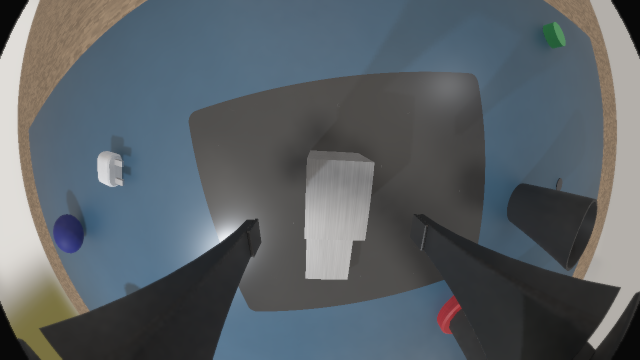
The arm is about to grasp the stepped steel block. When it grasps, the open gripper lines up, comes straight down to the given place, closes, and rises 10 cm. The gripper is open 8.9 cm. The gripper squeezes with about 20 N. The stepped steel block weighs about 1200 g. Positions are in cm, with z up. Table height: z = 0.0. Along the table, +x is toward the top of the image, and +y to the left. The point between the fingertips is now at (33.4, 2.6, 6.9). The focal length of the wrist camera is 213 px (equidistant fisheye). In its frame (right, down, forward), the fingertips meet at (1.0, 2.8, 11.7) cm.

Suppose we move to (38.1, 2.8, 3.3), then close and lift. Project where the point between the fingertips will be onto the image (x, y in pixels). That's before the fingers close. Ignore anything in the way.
(332, 141)

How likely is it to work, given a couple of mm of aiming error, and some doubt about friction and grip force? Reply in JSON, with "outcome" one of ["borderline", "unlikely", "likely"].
{"outcome": "unlikely"}
